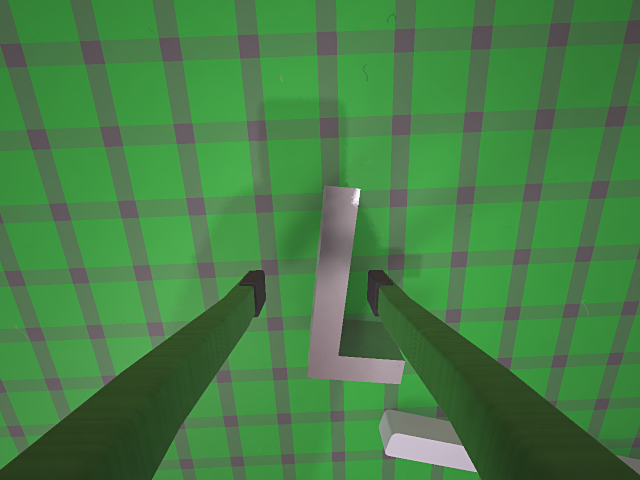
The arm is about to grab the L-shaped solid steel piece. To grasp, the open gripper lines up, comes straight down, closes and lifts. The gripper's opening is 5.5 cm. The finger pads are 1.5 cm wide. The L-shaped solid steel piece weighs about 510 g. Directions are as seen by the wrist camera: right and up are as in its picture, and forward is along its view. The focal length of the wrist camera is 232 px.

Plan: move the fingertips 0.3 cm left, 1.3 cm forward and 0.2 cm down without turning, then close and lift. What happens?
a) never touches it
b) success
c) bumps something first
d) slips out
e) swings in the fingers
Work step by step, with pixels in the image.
Open fingertips: (265, 283) and (357, 283)
Their height above the table: 0.6 cm
Way in: clear.
The fingers overlap it by 2.8 cm from their tips.
Width at the pads: 1.4 cm
Once gripped, the pads press on it head-on.
Weight: about 510 g
Center of mass: (338, 297), 0.7 cm horizontally from the middle of where it's gripped
The pads can hold that.
Answer: b

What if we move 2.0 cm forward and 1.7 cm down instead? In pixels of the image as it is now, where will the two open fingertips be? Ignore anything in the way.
(273, 306) and (360, 306)
